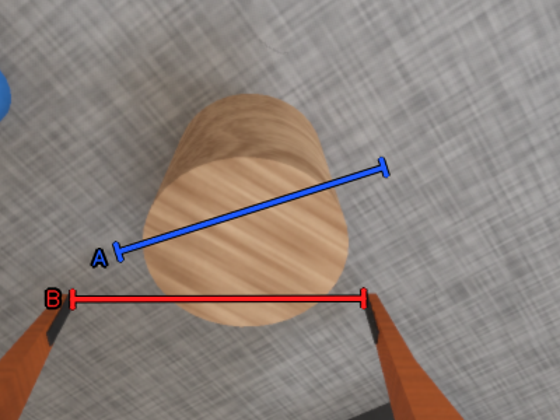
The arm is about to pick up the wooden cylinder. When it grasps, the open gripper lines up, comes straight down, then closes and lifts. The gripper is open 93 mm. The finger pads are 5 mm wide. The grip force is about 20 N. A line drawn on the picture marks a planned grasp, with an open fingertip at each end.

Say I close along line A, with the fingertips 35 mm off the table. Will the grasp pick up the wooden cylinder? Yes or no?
Yes
